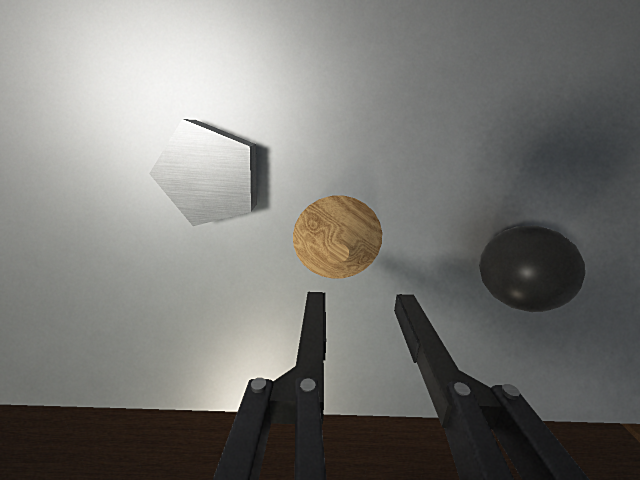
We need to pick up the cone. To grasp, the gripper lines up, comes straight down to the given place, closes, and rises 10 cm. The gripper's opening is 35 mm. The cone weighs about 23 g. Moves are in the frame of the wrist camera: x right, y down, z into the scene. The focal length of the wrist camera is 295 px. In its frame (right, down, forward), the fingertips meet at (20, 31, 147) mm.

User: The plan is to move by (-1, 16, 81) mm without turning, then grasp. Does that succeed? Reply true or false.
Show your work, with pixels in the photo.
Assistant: Open fingertips: (321, 300) and (367, 301)
Their height above the table: 16 mm
Way in: clear.
Between the pads: nothing. They close 23 mm to the side of it.
Answer: false

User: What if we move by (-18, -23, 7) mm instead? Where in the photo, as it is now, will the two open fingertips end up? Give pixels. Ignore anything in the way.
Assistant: (290, 254) and (357, 256)

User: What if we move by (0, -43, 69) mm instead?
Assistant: (323, 222) and (371, 224)
